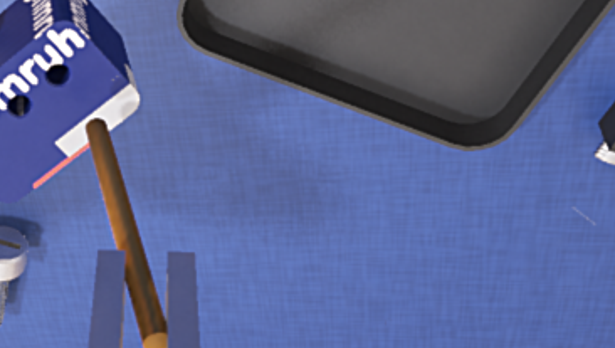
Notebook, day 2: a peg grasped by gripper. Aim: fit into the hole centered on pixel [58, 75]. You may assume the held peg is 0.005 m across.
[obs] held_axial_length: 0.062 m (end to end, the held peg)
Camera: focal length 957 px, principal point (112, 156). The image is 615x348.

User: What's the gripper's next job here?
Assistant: Swing the peg's rear end 3.6 degrees left and 10.1 degrees toward the camera, pivoting on its leading end. Move the peg 6.5 mm left and 10.0 mm toward the camera. Then guide it straight in.

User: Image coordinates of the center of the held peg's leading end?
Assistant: (96, 126)

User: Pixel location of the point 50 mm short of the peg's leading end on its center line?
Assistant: (142, 291)

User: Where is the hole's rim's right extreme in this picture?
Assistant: (70, 73)

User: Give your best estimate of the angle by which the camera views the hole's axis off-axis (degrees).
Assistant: 24.4 degrees

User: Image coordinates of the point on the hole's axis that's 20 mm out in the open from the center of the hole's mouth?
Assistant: (63, 115)

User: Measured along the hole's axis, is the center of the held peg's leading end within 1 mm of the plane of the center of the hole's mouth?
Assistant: No

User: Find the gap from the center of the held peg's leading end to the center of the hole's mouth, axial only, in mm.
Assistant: 8.2 mm

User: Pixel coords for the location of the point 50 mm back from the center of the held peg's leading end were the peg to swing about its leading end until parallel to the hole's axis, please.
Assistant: (120, 257)

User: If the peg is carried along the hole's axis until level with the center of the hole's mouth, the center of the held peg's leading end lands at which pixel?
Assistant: (92, 110)
